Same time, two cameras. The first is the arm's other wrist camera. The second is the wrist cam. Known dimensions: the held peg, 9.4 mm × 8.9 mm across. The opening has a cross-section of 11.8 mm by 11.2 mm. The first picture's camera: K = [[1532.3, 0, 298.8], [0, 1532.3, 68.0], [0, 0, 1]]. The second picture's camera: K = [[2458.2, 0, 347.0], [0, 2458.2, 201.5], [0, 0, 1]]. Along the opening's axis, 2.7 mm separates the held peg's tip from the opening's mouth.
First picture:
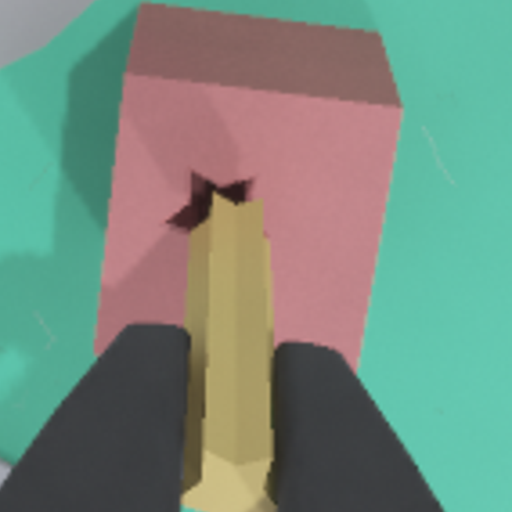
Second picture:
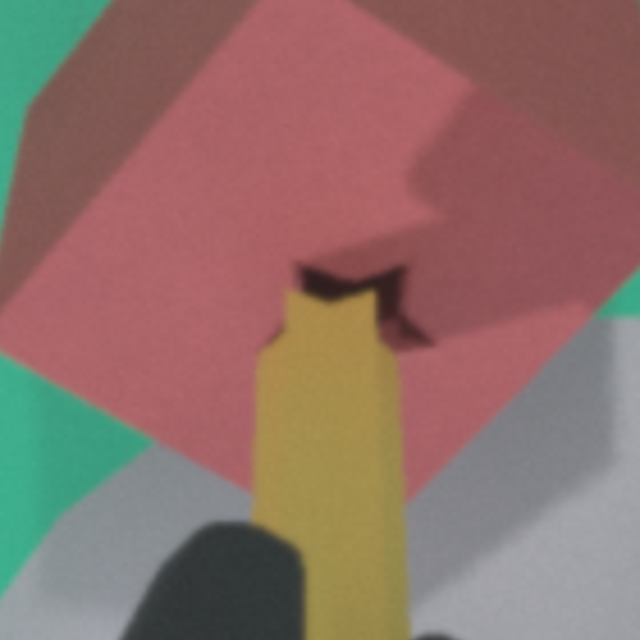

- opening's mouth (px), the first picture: (216,215)
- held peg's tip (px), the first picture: (232,226)
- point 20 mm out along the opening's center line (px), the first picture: (213,292)
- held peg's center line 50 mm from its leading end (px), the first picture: (230,479)
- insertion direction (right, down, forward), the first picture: [-0.04, -0.31, 0.95]
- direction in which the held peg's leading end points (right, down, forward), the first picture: [-0.04, -0.34, 0.94]
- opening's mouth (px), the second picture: (352,327)
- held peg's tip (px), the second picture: (328,338)
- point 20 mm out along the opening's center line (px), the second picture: (352,523)
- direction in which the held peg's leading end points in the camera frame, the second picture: [-0.01, -0.54, 0.84]
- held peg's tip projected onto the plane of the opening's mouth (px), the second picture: (328,314)
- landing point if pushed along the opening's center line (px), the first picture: (232,216)

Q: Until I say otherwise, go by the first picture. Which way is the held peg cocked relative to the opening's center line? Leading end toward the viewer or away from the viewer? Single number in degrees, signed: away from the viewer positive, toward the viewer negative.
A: -1

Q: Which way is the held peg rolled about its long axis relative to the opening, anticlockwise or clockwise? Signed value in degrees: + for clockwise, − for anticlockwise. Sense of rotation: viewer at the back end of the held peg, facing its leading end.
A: 1

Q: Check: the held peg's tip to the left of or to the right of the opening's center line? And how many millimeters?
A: right, 1.9 mm

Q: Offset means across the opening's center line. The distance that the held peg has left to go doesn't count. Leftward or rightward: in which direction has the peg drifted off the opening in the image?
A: Rightward

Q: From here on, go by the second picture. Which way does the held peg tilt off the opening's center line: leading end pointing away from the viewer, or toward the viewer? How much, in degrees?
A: away, 1 deg

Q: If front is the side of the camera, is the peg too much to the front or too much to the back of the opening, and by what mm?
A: Too much to the front, 1.1 mm.

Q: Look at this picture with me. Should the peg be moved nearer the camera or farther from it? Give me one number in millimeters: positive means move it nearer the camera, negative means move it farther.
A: -1.1 mm
